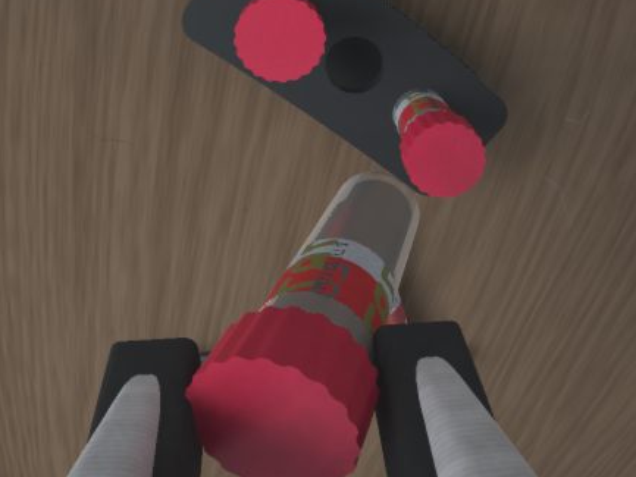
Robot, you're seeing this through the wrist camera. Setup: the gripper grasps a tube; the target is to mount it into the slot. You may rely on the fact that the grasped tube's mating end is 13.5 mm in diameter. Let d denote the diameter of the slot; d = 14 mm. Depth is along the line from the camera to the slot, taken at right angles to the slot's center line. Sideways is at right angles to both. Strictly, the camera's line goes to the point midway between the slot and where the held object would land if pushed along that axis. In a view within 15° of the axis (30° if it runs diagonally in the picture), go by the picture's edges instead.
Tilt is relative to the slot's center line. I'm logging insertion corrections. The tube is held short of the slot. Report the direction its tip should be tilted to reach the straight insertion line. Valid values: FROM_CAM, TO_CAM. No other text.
TO_CAM
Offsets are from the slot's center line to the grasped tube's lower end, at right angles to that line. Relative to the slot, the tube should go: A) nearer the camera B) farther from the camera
A
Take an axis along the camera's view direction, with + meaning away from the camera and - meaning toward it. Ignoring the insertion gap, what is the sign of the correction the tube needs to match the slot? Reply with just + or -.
-
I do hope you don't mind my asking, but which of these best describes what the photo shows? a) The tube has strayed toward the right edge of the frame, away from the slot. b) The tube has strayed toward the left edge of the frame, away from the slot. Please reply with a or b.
b
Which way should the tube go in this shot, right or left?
It should go right.
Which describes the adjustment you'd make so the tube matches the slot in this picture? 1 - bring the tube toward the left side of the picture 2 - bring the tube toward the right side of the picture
2
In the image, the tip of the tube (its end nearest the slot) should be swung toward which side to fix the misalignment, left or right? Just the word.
left
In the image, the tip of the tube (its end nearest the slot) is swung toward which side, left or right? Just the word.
right
